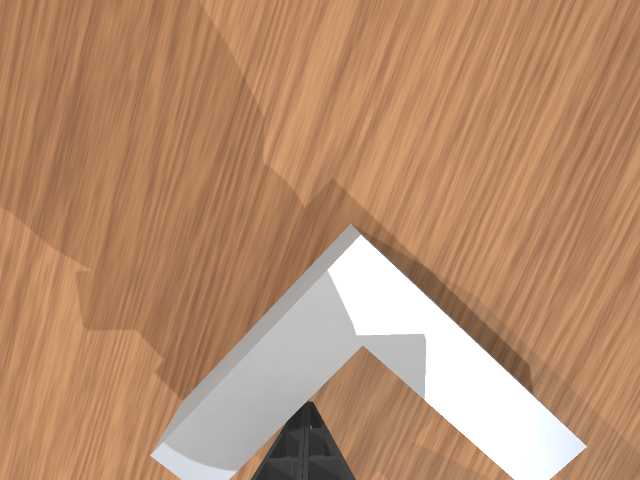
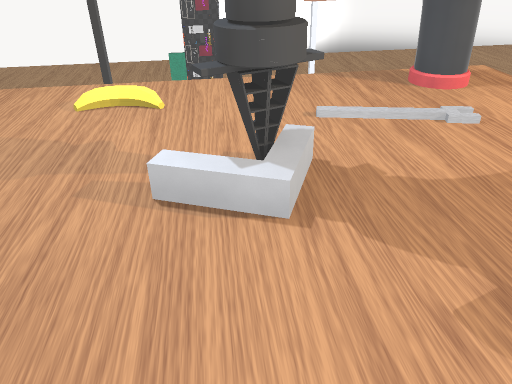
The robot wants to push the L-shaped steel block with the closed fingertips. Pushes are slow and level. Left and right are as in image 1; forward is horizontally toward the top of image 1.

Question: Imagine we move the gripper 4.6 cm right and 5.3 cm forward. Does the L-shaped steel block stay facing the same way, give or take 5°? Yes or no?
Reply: Yes
